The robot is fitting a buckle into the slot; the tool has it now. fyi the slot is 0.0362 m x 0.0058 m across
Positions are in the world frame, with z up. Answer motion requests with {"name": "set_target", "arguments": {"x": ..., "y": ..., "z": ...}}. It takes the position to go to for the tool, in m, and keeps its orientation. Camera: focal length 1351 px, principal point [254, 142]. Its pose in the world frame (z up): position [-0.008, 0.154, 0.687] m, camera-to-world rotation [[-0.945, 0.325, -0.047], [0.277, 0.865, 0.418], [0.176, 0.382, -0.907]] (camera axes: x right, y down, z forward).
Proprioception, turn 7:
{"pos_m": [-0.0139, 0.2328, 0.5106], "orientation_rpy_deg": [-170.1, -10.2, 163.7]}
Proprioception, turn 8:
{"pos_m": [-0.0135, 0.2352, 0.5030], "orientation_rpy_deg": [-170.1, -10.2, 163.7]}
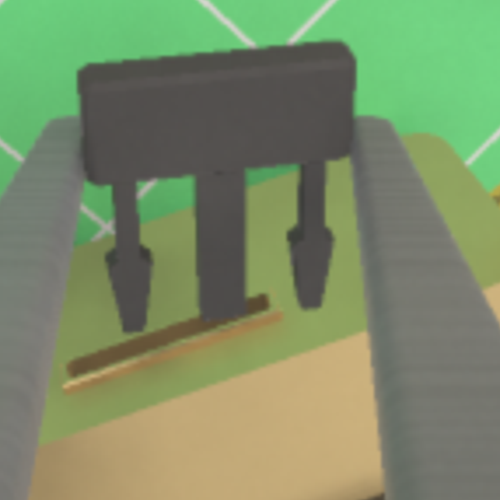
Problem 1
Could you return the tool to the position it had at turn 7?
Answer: {"name": "set_target", "arguments": {"x": -0.0139, "y": 0.2328, "z": 0.5106}}
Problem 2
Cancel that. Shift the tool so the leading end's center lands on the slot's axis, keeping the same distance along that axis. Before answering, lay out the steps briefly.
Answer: Now at [-0.0135, 0.2352, 0.5030]
Move by [0.0101, 0.0000, -0.0156]
x: -0.0135 + 0.0101 = -0.0034
y: 0.2352 + 0.0000 = 0.2352
z: 0.5030 - 0.0156 = 0.4874
So: {"name": "set_target", "arguments": {"x": -0.0034, "y": 0.2352, "z": 0.4874}}
